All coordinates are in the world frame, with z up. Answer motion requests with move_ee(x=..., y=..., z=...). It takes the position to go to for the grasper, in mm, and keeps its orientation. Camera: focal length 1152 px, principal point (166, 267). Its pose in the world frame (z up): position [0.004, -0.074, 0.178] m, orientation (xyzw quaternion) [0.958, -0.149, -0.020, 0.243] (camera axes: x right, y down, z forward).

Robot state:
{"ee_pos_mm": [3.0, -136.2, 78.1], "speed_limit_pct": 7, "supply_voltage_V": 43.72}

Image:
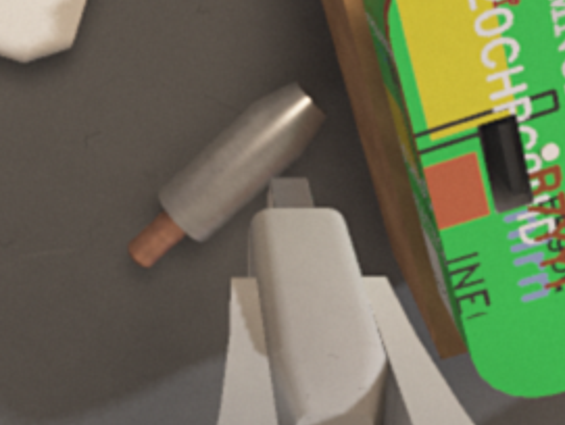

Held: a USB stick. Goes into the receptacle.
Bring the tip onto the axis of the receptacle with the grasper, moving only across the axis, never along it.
move_ee(x=29.9, y=-137.5, z=78.1)
